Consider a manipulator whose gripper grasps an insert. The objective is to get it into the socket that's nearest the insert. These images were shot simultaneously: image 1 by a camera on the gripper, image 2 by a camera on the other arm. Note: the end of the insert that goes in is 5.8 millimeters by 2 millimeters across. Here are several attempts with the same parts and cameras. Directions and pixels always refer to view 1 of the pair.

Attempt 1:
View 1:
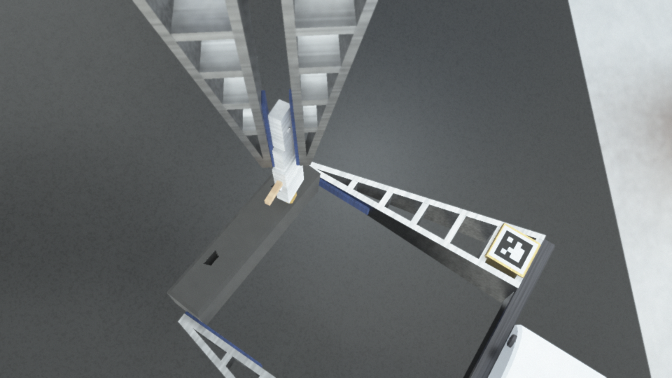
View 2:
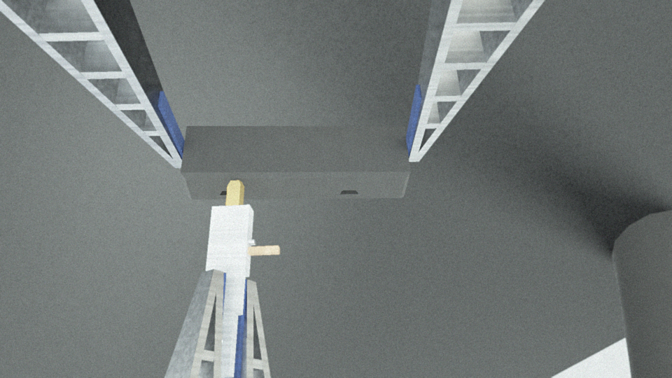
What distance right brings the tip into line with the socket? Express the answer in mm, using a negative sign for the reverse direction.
-5.6
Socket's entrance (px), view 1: (278,182)

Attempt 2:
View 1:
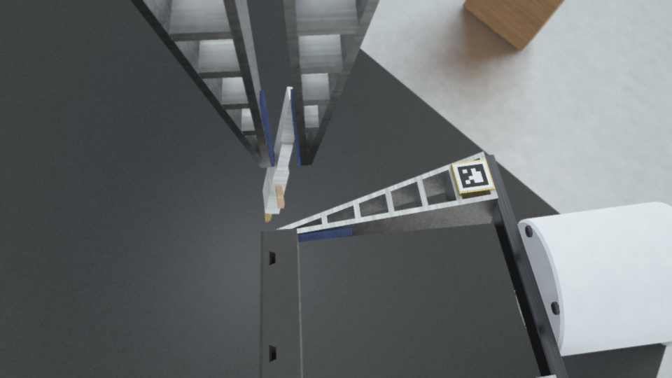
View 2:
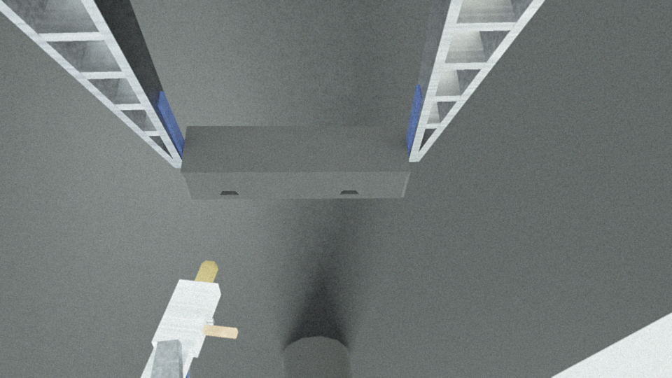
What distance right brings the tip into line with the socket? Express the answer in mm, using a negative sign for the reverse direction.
-1.1
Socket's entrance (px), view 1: (272,257)

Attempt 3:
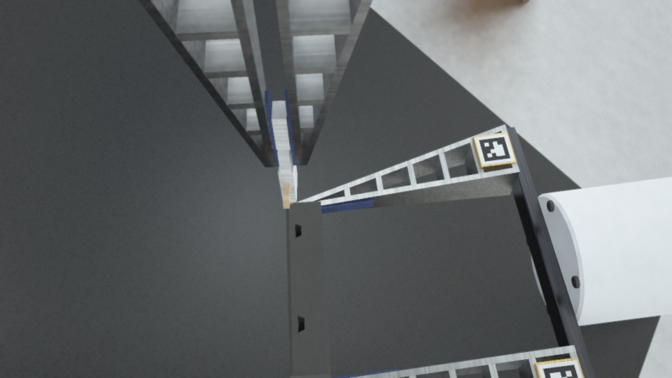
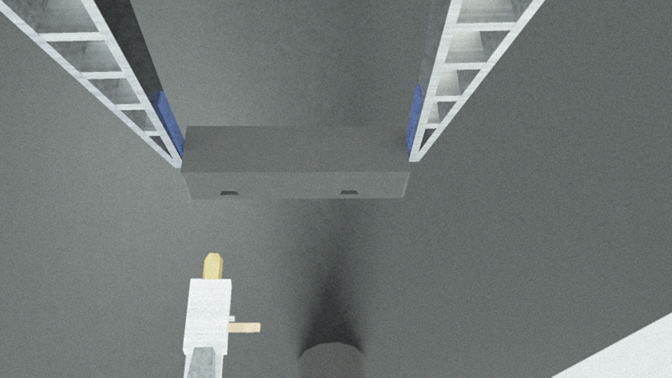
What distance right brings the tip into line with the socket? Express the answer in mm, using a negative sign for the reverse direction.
0.8
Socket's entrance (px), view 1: (298,230)

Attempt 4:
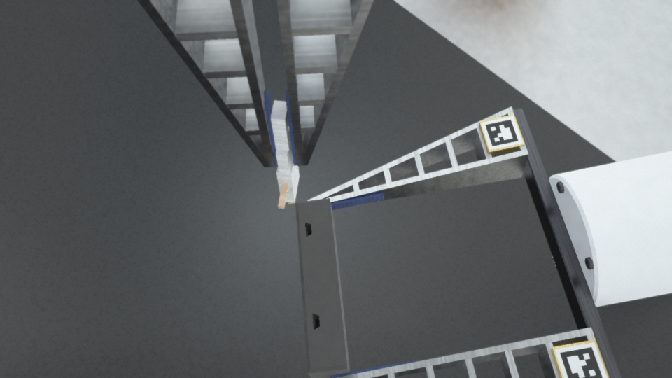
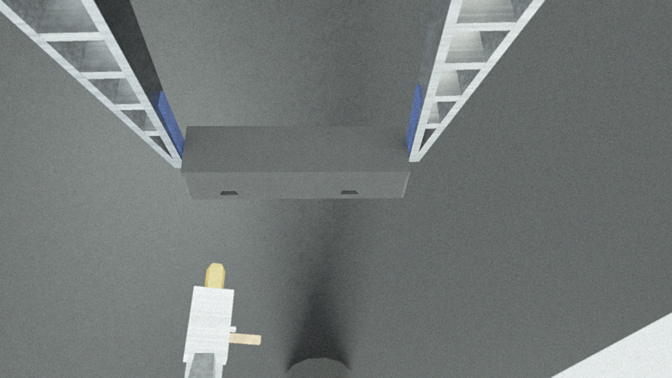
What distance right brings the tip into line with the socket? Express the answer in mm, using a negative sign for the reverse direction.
2.6
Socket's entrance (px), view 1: (308,229)

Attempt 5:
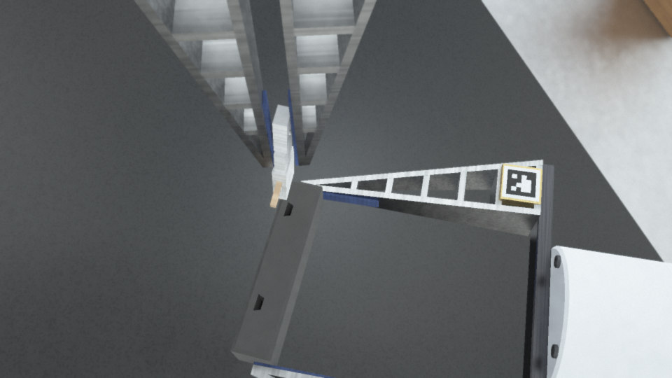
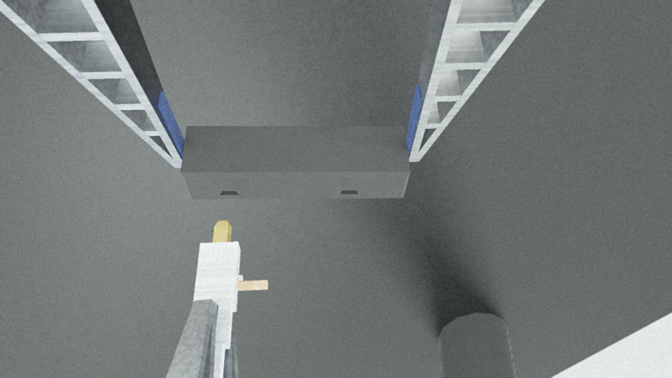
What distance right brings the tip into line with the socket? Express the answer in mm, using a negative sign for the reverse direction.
0.8
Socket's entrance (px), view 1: (288,209)
